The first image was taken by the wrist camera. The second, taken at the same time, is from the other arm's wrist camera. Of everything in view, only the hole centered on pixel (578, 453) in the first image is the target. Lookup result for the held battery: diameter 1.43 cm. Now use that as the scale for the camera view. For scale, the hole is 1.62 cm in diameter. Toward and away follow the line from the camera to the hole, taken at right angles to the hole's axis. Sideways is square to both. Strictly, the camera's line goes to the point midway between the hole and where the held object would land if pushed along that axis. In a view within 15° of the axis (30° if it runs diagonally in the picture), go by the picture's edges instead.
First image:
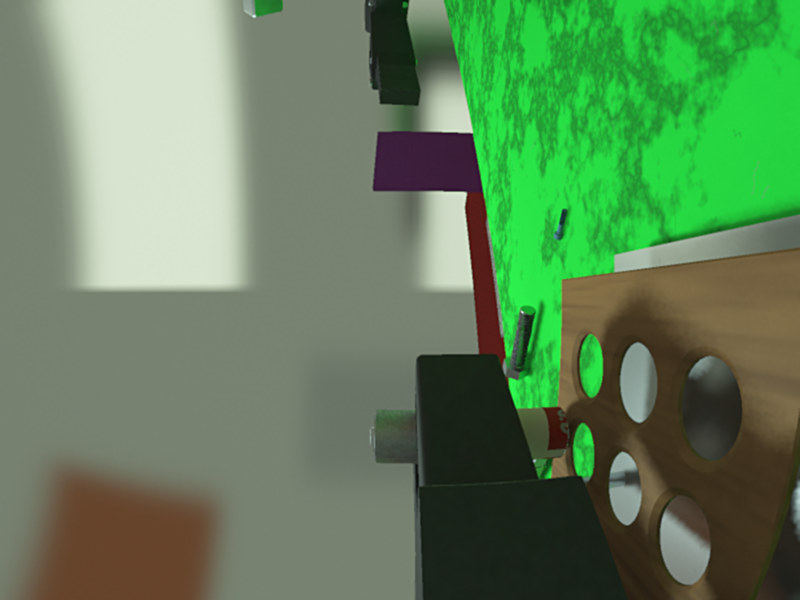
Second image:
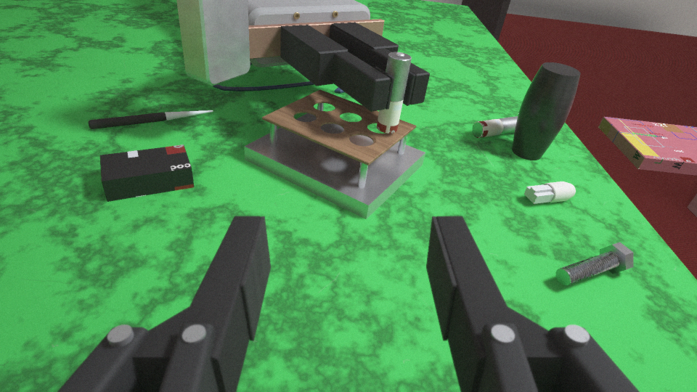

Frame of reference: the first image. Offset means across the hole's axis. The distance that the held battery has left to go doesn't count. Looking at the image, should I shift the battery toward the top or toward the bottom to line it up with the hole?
Shift it toward the bottom of the image.
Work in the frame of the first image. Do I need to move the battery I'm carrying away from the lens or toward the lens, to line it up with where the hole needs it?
I need to move it toward the lens.
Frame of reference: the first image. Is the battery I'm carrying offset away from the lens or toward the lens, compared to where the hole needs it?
It's offset away from the lens.
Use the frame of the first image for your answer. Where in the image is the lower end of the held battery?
(559,432)
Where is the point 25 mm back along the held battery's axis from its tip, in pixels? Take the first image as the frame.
(470,436)
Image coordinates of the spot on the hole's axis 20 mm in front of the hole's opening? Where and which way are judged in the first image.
(505,459)
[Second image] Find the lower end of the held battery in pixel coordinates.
(386,128)
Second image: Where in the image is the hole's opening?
(379,126)
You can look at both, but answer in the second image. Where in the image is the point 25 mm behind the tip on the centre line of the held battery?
(393,94)
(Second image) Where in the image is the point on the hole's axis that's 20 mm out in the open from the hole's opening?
(383,99)
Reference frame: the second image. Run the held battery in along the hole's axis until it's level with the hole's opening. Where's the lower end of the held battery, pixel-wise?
(386,132)
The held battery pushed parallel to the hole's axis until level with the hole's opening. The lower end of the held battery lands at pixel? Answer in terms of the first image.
(569,431)
